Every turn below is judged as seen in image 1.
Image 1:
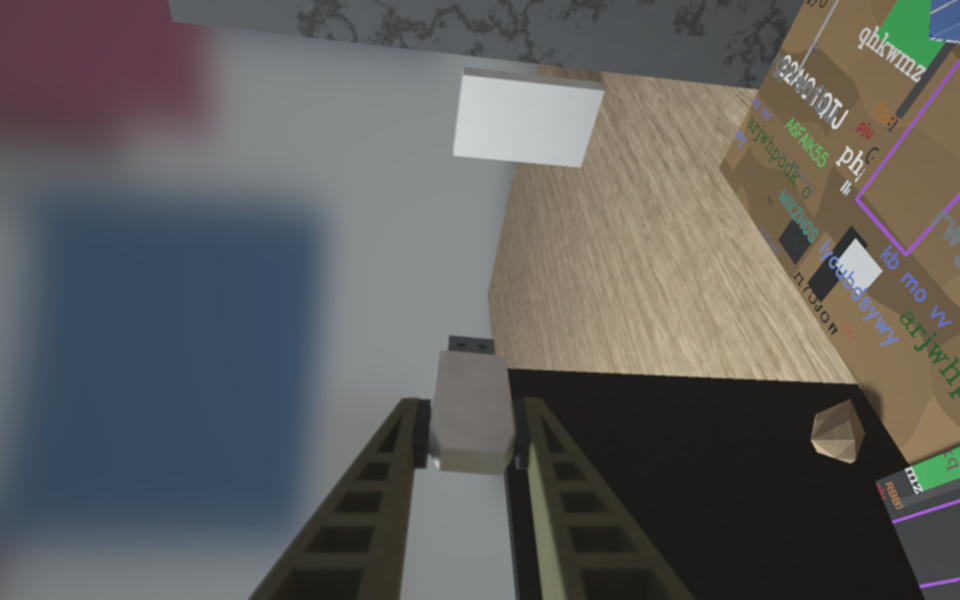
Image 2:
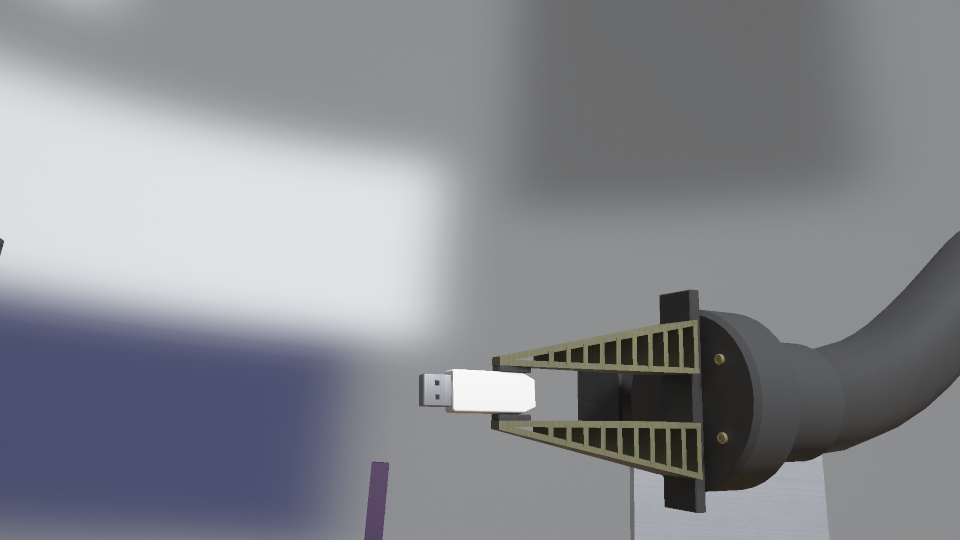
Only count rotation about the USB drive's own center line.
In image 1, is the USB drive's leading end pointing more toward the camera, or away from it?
Away
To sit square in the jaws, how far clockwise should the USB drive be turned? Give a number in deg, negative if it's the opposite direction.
-6
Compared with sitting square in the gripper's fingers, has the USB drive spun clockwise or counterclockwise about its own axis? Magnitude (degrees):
6° clockwise
